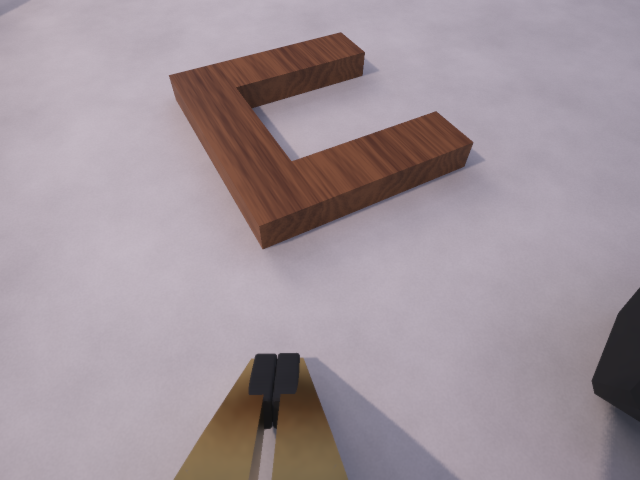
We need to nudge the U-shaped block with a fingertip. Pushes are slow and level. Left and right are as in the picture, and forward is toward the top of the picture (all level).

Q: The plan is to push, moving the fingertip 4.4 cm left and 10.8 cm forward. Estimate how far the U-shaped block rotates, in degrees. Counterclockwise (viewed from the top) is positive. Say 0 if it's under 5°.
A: 0
